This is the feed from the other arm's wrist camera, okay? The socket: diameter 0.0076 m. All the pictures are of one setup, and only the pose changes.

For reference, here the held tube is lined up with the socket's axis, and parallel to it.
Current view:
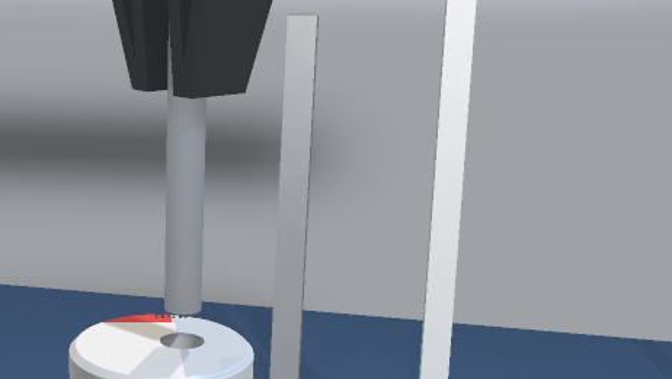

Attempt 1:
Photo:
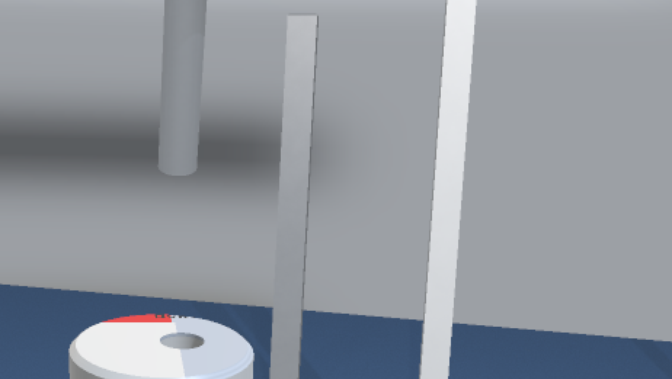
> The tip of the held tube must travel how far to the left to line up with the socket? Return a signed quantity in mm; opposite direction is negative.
-1

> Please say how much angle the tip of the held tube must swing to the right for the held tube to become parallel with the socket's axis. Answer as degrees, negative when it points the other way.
2

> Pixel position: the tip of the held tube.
(177, 167)

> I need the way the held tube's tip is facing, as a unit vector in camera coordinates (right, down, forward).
[-0.01, 0.87, 0.50]

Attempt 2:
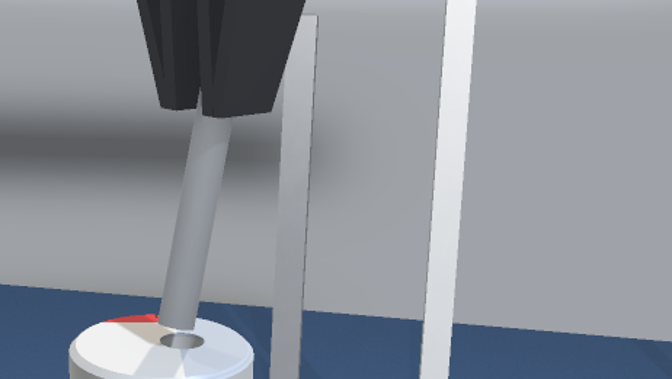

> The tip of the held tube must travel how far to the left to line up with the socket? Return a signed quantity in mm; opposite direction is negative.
-1

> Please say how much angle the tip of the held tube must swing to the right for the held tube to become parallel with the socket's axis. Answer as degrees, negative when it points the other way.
9

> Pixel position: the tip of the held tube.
(175, 325)

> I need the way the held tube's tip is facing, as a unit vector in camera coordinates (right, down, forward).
[-0.17, 0.98, 0.10]

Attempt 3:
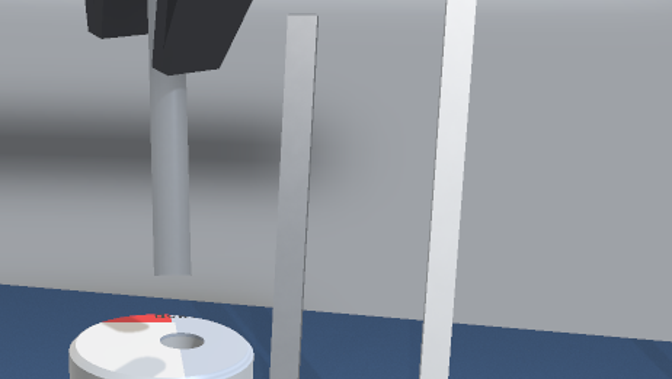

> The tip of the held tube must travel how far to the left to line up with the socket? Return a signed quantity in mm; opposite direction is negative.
-2

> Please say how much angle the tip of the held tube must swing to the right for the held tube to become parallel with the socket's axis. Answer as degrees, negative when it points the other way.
-2

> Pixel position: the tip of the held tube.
(172, 275)

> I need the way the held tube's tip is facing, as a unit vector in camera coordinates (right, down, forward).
[0.02, 1.00, -0.05]

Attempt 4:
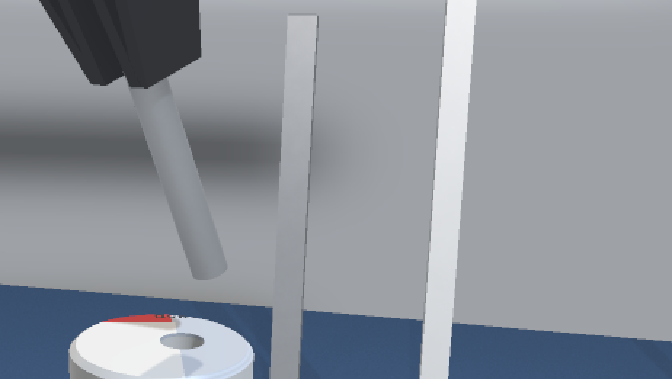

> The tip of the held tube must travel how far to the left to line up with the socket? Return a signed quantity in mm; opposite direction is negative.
4

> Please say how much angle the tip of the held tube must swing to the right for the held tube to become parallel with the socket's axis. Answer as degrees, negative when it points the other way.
-18

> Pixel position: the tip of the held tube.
(210, 270)

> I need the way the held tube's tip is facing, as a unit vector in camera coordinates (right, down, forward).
[0.32, 0.86, 0.40]

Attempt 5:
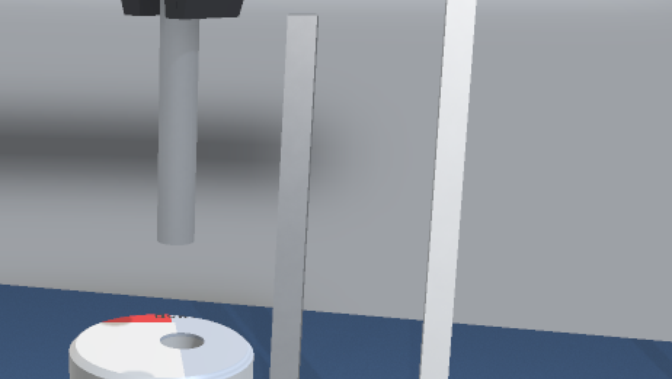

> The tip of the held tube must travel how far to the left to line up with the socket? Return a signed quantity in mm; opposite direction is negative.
-1

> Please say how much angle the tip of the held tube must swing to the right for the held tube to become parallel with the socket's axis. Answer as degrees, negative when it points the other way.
0

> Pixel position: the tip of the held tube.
(175, 240)

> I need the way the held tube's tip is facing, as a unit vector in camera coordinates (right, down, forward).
[0.00, 0.97, 0.26]
